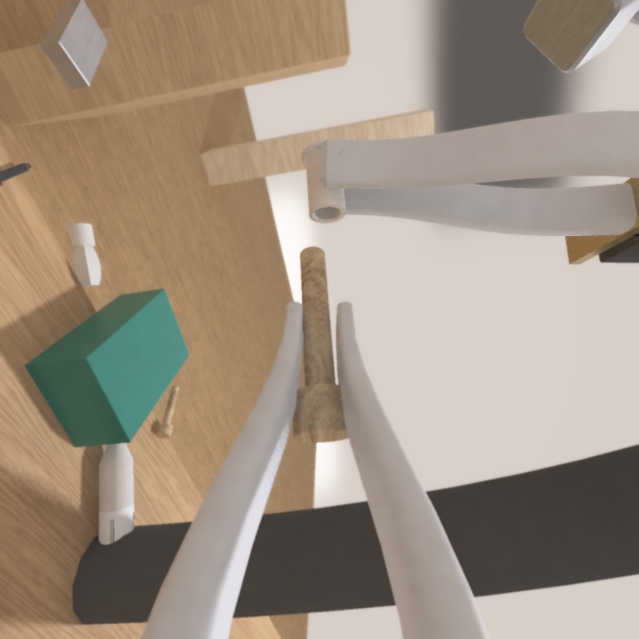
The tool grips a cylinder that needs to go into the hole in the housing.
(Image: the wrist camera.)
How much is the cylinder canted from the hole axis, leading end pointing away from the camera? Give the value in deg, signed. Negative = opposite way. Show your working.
If it were straight, the cylinder would be seen about 67° from end-on
It's seen about 50° from end-on
Its back end leans 67 - 50 = 17° toward the camera, so its leading end points away from the camera
Answer: 17
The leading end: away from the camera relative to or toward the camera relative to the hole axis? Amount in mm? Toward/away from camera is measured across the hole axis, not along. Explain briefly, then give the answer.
Leading end at (312, 252), hole at (327, 214)
Gap along the axis ≈ 12.2 mm
Pushed straight in, it lands at (310, 221)
Its miss has a component of 5.5 px away from the camera
Scale that way ≈ 1.37 px/mm
Offset = 5.5 / 1.37 = 4.0 mm
Answer: Away, 4.0 mm
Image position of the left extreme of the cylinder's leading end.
(302, 253)
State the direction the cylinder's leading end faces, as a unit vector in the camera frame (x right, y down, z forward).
[-0.06, -0.87, 0.49]
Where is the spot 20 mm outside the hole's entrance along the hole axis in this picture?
(331, 268)
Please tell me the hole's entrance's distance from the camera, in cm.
13.5 cm
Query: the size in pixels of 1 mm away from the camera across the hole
1.4
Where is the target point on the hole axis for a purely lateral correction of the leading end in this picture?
(329, 246)
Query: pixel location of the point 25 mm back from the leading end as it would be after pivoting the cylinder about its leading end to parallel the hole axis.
(316, 321)
